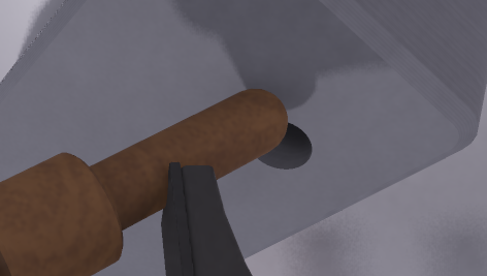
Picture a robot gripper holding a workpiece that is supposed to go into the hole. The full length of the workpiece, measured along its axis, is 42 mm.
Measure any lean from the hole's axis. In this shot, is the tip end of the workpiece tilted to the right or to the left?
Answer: It's tilted to the right.
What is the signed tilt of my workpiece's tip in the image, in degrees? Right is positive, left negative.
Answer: 32°
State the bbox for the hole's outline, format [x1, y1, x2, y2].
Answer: [247, 119, 311, 169]
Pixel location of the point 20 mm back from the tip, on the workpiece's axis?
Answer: [151, 175]
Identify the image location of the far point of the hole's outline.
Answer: [270, 166]
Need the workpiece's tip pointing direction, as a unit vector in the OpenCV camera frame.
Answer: [0.84, -0.43, 0.33]
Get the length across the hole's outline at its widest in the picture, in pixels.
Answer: 65
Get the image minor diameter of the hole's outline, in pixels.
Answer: 47
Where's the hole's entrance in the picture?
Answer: [279, 145]
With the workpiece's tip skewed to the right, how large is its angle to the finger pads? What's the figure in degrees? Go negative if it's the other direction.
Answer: 57
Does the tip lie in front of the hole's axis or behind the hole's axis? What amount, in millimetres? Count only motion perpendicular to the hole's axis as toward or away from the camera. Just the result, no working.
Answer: 7.4 mm in front
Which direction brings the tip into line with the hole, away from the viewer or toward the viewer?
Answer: Away
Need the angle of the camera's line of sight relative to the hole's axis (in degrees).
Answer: 44
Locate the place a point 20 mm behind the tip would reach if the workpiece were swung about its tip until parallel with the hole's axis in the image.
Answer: [230, 220]
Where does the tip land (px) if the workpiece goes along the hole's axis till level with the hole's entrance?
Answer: [281, 100]
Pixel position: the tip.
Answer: [278, 109]
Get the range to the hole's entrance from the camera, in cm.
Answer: 11.1 cm
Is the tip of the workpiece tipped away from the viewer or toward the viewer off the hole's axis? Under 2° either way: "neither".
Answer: Toward
